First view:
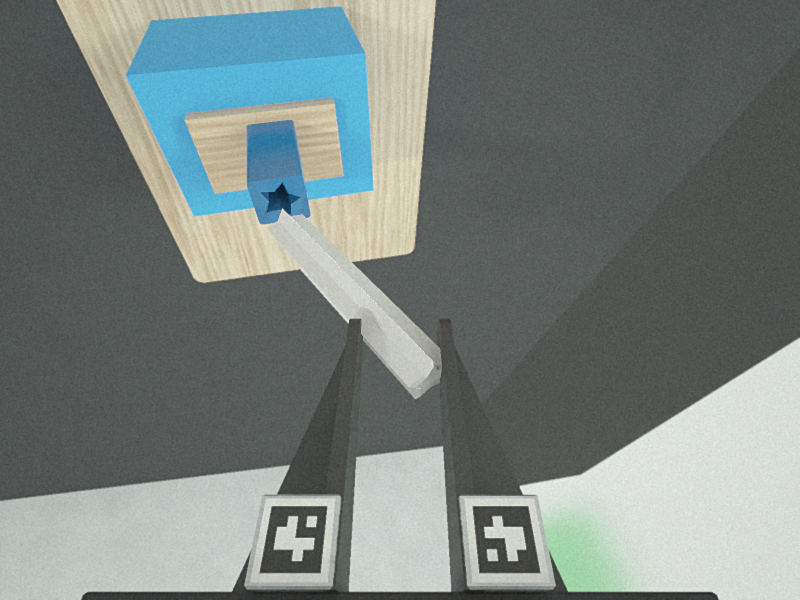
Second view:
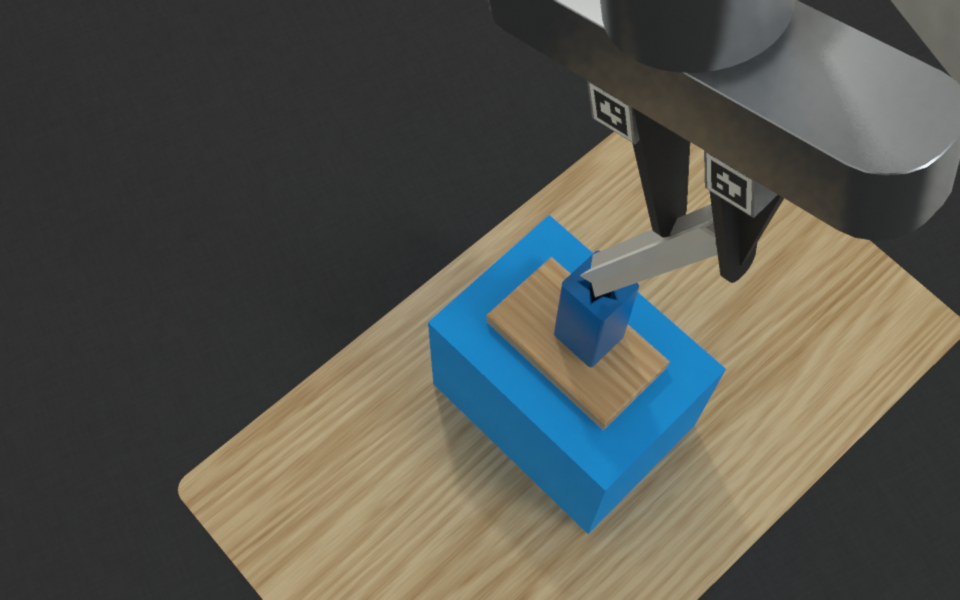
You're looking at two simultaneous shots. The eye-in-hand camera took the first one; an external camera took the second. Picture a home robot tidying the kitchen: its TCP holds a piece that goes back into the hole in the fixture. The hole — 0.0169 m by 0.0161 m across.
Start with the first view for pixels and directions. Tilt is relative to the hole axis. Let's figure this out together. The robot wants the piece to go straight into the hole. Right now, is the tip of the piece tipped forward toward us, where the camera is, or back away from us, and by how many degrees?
Back away from us, 5 degrees.

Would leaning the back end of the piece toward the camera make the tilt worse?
Yes

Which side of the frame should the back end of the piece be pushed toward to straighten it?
Left

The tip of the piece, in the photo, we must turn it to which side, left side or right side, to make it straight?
right

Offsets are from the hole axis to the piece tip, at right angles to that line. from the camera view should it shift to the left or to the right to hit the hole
to the left

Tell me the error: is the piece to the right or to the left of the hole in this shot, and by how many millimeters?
To the right, 0.9 millimeters

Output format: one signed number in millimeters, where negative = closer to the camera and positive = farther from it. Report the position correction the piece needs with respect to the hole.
-3.0

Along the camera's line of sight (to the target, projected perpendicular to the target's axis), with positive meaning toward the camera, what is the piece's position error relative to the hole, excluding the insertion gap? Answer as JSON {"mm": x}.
{"mm": -3.0}

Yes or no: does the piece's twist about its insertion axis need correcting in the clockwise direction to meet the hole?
Yes
